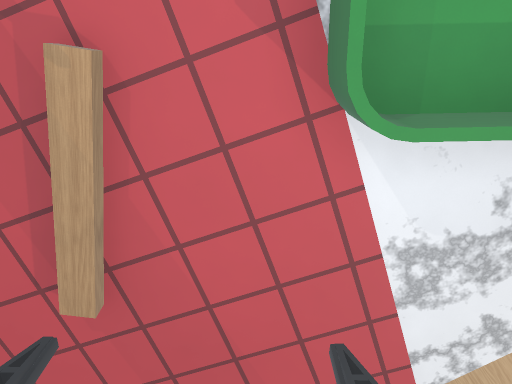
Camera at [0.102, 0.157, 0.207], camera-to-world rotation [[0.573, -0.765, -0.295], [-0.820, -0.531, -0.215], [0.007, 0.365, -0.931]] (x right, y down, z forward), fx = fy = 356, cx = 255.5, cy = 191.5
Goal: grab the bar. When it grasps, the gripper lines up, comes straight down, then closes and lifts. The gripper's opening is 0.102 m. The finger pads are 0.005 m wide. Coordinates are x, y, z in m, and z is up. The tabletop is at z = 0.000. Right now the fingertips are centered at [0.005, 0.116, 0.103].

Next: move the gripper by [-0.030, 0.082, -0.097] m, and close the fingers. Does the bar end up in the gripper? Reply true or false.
true

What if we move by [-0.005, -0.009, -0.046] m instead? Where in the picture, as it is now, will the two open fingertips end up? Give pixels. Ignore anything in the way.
[116, 287] and [318, 292]

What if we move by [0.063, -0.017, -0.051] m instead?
[203, 188] and [419, 195]

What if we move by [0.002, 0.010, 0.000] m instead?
[35, 326] and [311, 333]

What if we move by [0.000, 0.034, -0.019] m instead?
[2, 268] and [255, 275]

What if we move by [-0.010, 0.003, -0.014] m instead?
[59, 328] and [303, 334]

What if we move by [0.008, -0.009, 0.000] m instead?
[89, 337] and [360, 344]
